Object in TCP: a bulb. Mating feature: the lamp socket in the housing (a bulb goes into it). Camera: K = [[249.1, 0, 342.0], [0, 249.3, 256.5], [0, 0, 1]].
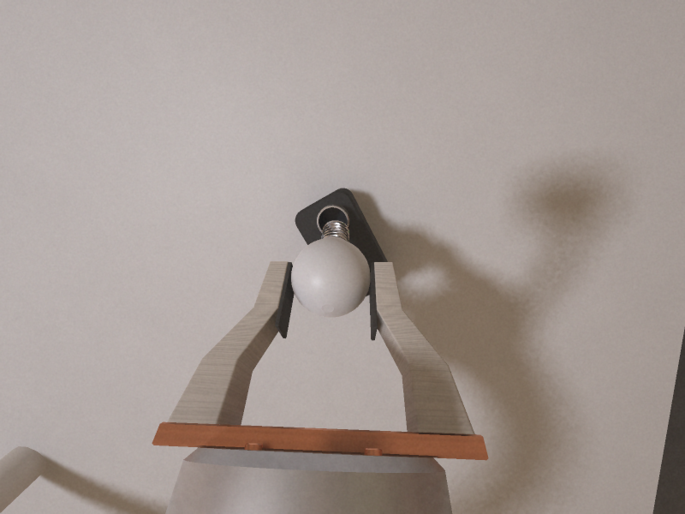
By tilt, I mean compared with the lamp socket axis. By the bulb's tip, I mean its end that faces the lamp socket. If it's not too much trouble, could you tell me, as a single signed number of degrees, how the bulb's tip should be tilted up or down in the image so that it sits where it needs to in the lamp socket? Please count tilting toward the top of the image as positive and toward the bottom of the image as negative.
-22°
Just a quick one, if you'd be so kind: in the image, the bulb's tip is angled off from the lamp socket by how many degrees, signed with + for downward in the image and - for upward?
-22°
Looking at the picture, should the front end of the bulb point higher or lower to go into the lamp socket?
lower
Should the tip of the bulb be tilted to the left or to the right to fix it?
The tip should be tilted to the right.
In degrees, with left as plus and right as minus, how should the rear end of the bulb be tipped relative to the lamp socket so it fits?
+2°
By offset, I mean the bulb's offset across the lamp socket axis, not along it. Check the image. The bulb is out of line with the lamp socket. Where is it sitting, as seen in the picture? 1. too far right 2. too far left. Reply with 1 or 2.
1
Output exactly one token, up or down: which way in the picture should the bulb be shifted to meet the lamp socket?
up
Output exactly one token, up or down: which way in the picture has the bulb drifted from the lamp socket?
down
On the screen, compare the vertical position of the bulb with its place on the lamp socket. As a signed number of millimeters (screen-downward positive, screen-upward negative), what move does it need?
-3.9 mm
